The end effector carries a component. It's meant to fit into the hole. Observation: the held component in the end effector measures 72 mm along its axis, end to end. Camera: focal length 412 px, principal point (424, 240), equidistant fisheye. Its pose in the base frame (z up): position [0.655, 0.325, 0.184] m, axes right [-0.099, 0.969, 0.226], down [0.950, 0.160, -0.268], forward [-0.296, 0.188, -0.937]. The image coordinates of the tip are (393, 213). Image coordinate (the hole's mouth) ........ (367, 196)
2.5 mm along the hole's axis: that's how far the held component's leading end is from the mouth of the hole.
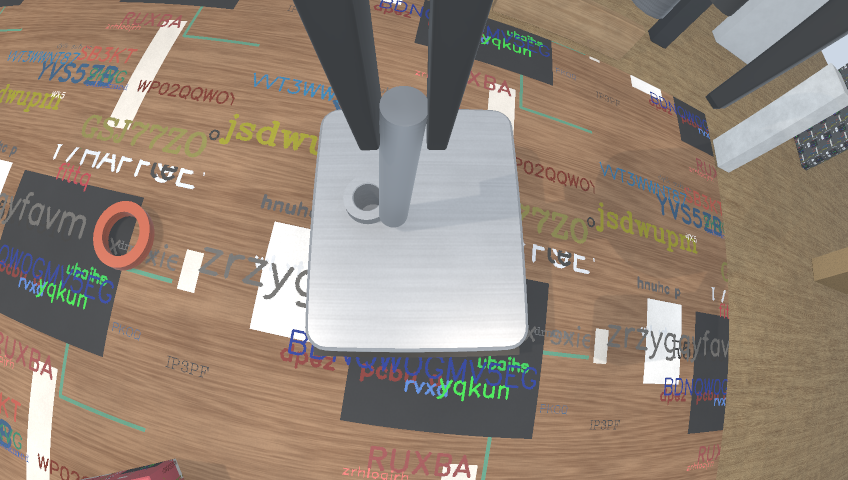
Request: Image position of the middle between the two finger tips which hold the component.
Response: (403, 125)

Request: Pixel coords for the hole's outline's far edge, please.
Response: (364, 183)

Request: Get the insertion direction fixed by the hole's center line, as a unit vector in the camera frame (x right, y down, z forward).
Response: [-0.03, 0.27, 0.96]

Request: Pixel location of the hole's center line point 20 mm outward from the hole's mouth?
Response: (361, 175)

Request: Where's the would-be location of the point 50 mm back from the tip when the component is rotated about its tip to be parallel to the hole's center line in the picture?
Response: (385, 150)

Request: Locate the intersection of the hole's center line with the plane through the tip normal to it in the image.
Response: (366, 194)

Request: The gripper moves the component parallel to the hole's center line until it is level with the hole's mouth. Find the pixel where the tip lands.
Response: (393, 215)

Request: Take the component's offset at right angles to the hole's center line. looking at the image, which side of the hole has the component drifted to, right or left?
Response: right

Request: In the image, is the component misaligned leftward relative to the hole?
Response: No

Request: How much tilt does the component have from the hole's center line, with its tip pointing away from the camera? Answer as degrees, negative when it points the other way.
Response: 1

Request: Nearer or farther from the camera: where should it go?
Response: farther

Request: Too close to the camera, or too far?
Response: Too close.

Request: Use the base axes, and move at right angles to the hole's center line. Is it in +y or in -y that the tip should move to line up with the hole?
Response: -y

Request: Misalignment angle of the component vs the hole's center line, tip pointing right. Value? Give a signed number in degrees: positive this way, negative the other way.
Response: -4

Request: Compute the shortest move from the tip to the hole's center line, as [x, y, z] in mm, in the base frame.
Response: [-6.8, -11.0, -2.1]

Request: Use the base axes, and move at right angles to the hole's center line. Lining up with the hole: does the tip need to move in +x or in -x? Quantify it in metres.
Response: -x, 0.0068 m
